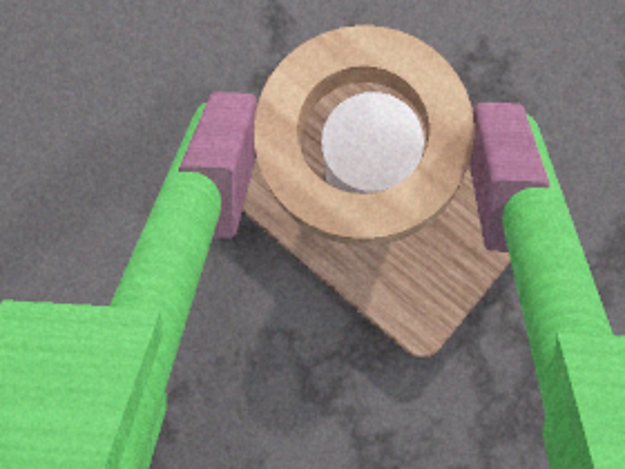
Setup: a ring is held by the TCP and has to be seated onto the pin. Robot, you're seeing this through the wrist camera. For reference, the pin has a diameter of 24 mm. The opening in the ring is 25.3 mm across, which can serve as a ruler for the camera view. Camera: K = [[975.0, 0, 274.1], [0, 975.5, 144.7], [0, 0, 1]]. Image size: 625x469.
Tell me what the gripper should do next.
Shift the ring 0.0027 m right and 0.0084 m up in the image. Then push it straight on.
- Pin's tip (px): (372, 141)
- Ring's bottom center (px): (363, 142)
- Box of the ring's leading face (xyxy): [260, 44, 469, 245]
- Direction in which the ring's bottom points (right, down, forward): [0.10, 0.24, 0.97]
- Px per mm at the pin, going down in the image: 4.1
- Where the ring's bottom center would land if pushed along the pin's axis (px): (362, 176)
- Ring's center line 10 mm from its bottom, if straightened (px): (364, 129)
